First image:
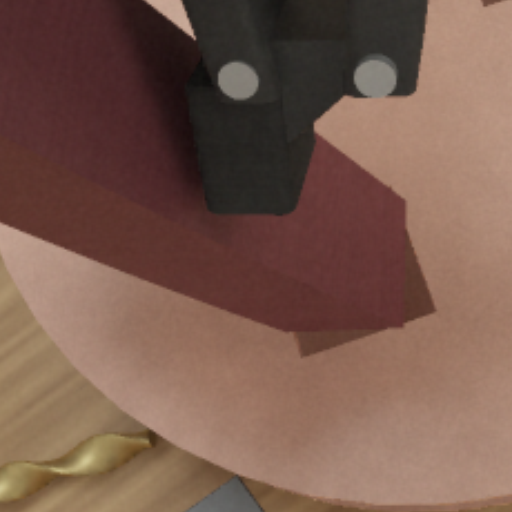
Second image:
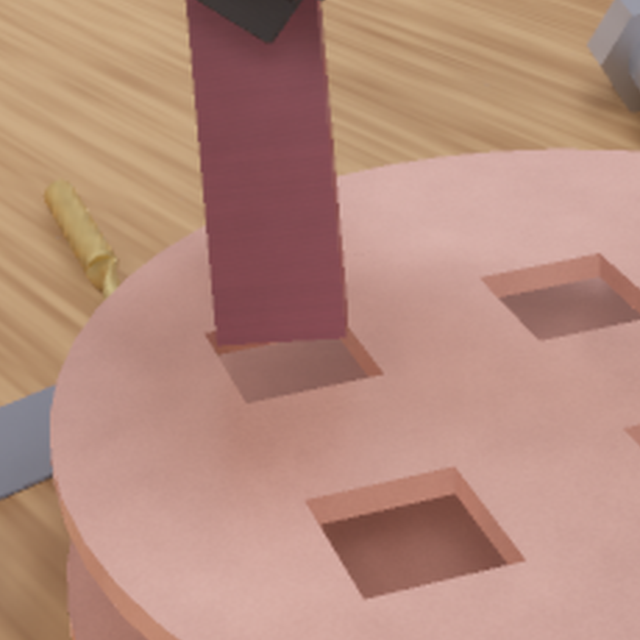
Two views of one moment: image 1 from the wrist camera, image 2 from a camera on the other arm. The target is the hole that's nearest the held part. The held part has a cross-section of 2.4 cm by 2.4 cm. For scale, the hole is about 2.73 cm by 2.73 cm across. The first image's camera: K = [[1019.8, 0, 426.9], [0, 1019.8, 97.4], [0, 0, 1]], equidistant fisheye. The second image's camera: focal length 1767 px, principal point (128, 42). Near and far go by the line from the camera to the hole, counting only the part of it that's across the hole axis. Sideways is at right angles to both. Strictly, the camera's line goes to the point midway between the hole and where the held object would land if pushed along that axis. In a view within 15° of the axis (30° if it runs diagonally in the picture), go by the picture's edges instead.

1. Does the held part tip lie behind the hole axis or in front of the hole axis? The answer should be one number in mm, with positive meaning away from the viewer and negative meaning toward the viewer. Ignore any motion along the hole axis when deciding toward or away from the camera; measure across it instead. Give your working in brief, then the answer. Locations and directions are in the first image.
The first image: bottom at (345, 267), hole at (346, 270)
The second image: bottom at (284, 327), hole at (291, 353)
Let g be the gap along the axis, d the offset away from the first image's camera, and s the offset to the right in the first image
s ≈ 0.0 mm
In the first image it looks 0.6 mm out along the axis: 0.3 g + 0.95 d = 0.6
In the second image it looks 4.9 mm out along the axis: 0.86 g + 0.2 d - 0.47 s = 4.9
Solving: g = 6.0 mm, d = -1.3 mm
Answer: -1.3
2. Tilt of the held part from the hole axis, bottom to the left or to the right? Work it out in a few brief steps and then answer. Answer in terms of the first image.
Bottom at (345, 267)
50 mm back along its center line: (201, 190)
If it were straight, that would be at (301, 169)
The difference has a component of 101.0 px to the left
At about 6.92 px/mm, that's 101.0 / 6.92 = 14.6 mm
Its back end leans asin(14.6 / 50) = 17° that way, so its bottom points to the right
Answer: Right
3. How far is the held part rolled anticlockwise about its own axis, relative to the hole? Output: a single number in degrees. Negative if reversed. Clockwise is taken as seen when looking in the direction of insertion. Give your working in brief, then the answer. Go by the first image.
Across its bottom, its midline runs from (343, 330) to (347, 206)
Matched to the hole, that would run from (364, 325) to (327, 211)
So it's rolled about 21° clockwise
Answer: -21
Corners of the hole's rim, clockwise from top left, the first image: (261, 229), (391, 185), (437, 311), (300, 358)
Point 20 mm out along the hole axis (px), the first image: (332, 239)
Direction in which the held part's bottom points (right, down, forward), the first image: [0.35, 0.37, 0.86]
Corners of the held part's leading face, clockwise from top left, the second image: (227, 317), (348, 310), (346, 338), (216, 346)
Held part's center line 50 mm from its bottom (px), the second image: (261, 68)
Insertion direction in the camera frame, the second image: [0.08, 0.93, 0.35]
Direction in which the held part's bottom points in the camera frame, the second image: [0.09, 0.99, 0.05]
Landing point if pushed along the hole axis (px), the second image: (285, 354)
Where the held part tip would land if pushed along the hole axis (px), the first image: (349, 275)
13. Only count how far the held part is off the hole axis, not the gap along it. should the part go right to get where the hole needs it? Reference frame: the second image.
yes
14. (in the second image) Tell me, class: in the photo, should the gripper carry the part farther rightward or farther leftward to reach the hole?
It should carry it farther rightward.
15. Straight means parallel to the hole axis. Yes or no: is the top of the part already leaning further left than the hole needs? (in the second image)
yes
